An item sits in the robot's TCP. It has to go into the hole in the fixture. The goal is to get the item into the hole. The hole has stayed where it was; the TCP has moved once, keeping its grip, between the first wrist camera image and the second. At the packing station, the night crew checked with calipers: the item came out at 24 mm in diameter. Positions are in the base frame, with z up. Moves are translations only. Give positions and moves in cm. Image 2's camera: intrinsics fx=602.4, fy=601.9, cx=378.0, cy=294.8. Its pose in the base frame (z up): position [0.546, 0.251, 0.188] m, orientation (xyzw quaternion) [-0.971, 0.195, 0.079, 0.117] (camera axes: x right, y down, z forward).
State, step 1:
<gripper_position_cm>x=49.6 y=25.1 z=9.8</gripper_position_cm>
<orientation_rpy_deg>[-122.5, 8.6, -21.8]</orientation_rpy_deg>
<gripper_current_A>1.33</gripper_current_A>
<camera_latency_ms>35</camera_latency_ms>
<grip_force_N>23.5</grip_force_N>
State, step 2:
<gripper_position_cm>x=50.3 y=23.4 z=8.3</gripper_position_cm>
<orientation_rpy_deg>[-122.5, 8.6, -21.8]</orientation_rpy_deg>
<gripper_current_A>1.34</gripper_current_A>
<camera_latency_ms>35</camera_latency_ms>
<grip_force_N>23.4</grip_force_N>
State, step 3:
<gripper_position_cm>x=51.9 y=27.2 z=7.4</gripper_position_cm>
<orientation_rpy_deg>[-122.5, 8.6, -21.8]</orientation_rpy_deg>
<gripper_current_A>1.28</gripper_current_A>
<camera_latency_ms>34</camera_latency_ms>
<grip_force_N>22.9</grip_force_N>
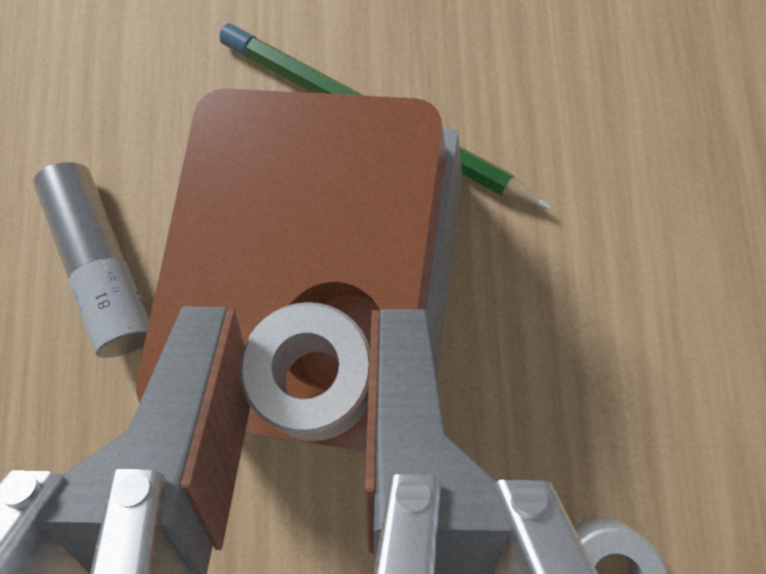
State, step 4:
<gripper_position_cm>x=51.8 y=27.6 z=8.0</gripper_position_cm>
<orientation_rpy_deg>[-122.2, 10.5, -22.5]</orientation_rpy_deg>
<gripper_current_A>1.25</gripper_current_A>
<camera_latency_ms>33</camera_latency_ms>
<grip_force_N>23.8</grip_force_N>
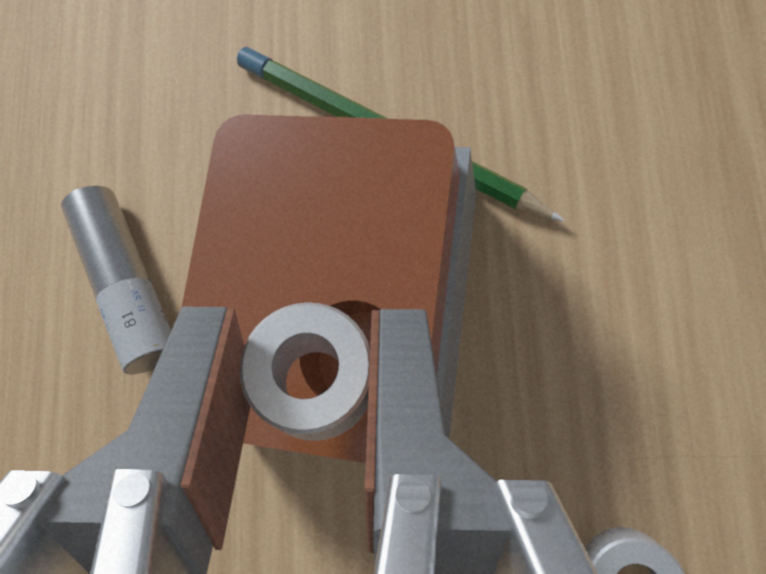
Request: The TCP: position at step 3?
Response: x=51.9 y=27.2 z=7.4
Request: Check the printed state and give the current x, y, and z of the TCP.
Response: x=51.8 y=27.6 z=8.0
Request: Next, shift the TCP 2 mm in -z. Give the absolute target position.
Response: x=51.8 y=27.6 z=7.8
